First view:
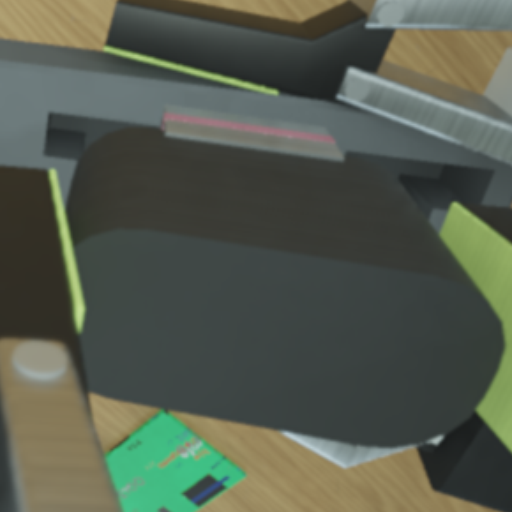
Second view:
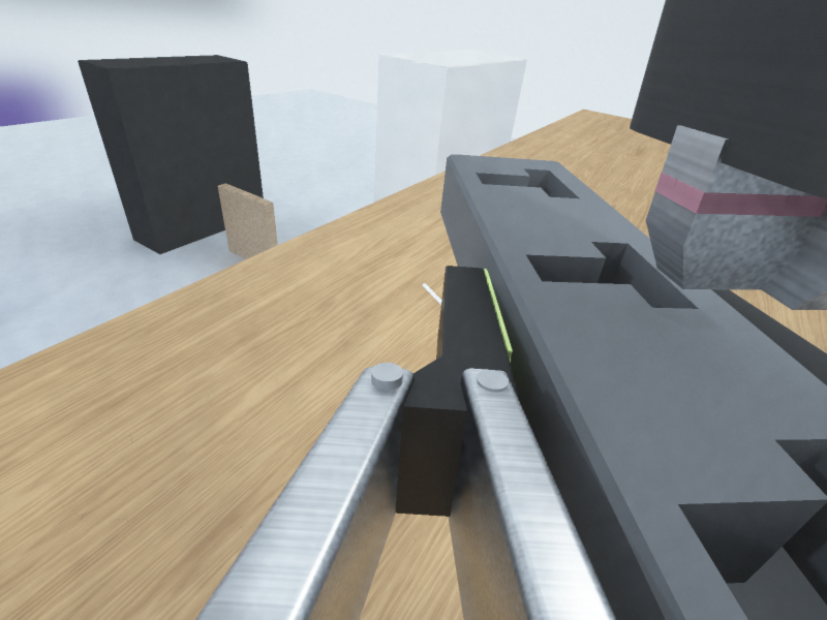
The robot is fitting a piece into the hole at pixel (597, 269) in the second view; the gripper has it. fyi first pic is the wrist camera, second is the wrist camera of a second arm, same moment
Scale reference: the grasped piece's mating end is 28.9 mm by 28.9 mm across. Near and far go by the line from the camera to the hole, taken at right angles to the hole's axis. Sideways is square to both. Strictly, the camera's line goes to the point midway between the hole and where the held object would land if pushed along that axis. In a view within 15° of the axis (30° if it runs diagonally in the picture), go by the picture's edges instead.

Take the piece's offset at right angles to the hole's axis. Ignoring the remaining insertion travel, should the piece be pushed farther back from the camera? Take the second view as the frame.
Yes.
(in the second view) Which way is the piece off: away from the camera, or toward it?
toward
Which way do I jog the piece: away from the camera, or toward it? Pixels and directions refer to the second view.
away
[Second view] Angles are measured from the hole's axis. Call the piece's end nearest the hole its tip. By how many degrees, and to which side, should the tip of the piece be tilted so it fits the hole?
3° to the left
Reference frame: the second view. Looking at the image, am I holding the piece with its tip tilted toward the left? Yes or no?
No
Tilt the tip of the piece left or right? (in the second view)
Left
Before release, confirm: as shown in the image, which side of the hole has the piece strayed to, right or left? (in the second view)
Right
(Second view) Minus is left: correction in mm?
-21.6 mm
